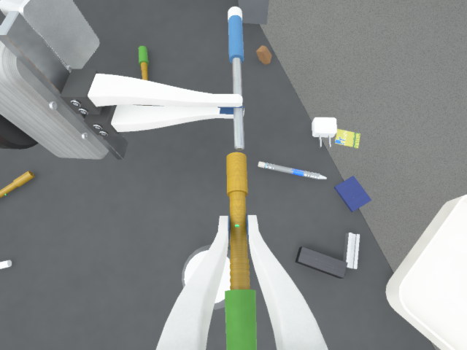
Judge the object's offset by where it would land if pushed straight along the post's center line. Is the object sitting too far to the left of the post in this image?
Yes
